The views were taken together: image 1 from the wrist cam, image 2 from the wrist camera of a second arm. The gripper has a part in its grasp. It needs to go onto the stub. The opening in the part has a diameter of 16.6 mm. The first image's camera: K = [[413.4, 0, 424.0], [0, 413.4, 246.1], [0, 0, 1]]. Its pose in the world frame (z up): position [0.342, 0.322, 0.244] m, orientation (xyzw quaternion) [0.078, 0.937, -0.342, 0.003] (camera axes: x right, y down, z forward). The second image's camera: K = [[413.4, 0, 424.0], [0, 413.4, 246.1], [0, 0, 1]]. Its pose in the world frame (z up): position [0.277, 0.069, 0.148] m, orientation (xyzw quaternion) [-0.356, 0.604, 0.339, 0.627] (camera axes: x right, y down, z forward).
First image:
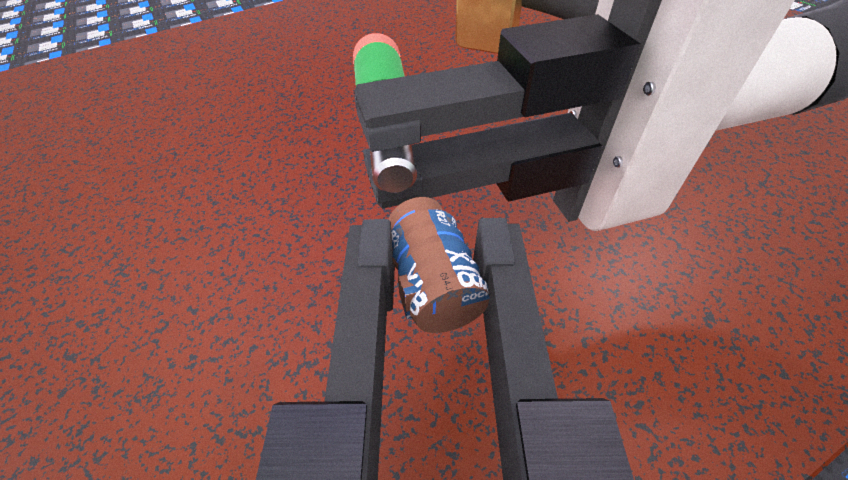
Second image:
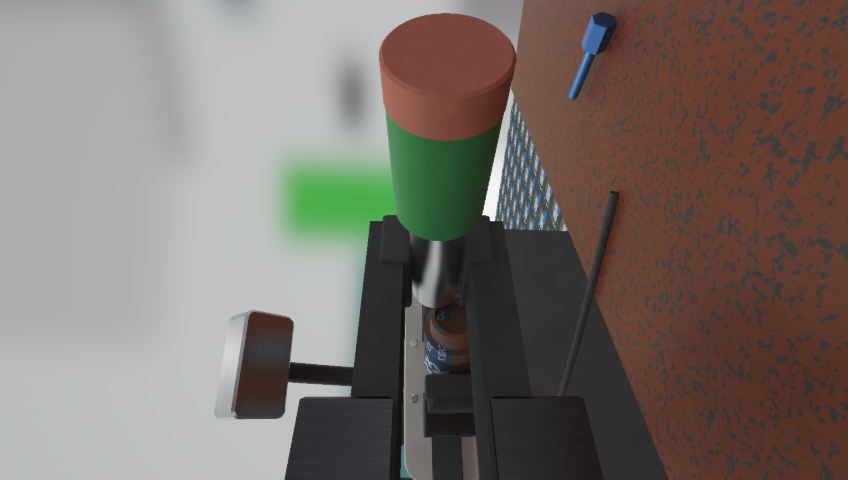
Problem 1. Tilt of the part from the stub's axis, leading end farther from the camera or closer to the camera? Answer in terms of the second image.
Farther
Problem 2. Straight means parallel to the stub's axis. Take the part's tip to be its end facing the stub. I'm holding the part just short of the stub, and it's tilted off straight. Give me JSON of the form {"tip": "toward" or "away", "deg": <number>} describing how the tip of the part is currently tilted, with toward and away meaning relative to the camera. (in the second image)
{"tip": "away", "deg": 9}
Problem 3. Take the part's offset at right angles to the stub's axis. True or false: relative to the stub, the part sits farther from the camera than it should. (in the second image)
False
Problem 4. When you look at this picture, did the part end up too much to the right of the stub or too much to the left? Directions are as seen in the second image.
right
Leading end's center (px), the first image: (415, 217)
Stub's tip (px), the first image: (395, 179)
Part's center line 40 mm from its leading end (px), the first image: (453, 310)
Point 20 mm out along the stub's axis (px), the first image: (401, 218)
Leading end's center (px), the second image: (456, 315)
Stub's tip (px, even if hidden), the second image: (434, 289)
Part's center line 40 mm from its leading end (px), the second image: (451, 360)
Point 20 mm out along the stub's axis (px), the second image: (433, 310)
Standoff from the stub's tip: 12.1 mm
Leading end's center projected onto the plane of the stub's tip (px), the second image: (458, 302)
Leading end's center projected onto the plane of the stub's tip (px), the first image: (411, 195)
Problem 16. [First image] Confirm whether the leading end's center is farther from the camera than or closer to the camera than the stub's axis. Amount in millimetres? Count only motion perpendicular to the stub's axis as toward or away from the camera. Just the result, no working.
Farther, 8.9 mm
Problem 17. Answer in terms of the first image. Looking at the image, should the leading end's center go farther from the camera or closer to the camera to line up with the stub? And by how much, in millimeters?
Closer, 8.9 mm
